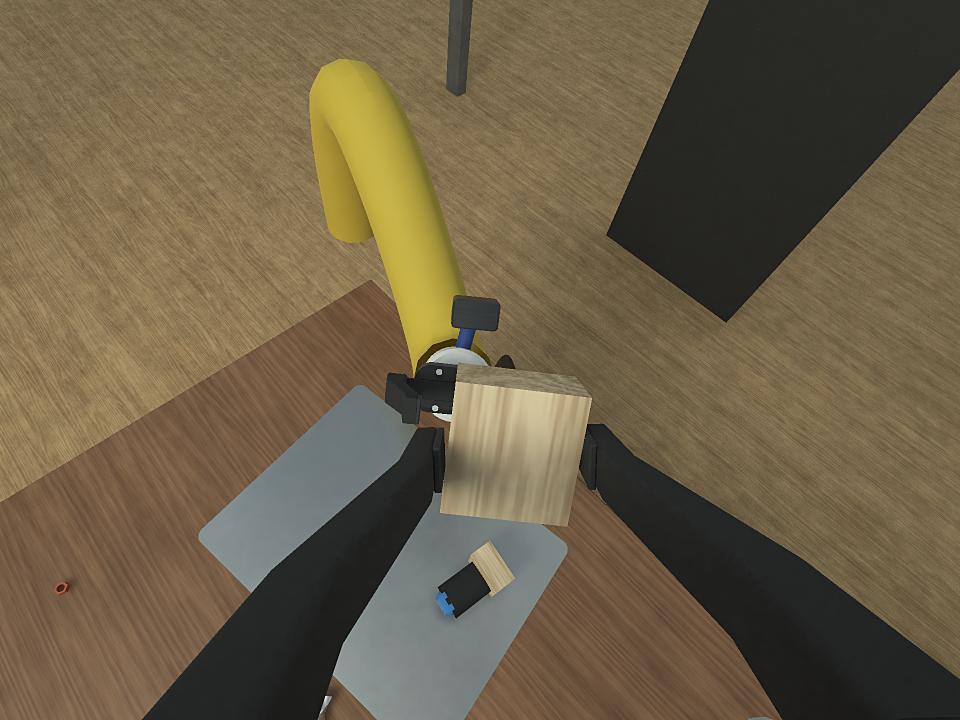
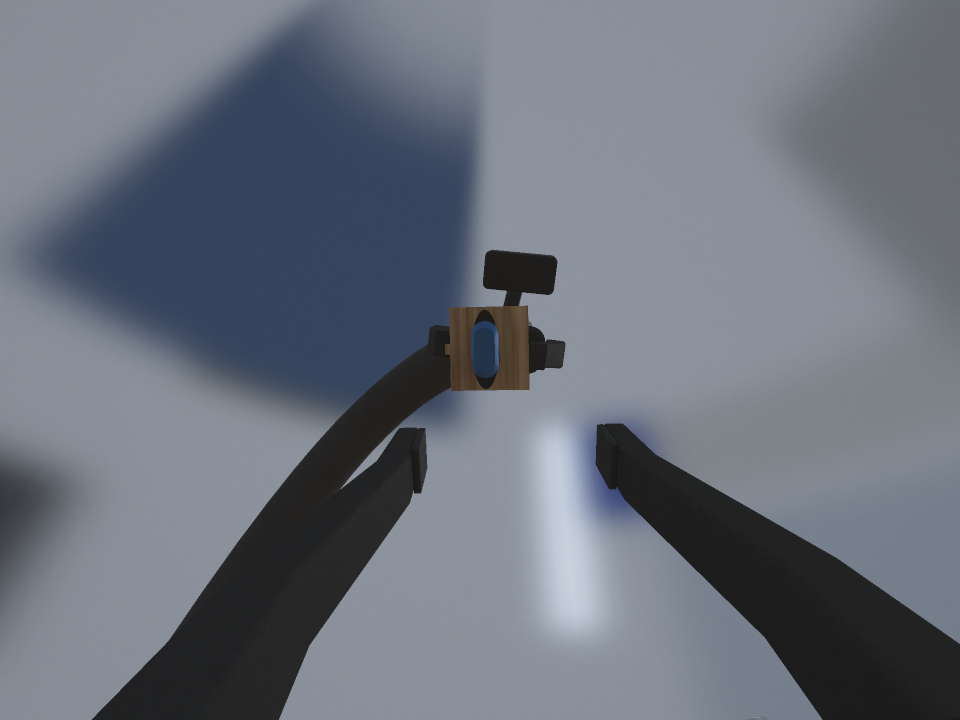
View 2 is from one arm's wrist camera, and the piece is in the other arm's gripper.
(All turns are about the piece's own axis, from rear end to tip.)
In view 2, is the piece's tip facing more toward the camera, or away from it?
Toward
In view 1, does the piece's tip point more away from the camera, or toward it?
Away
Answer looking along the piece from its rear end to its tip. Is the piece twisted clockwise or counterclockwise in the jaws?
Clockwise
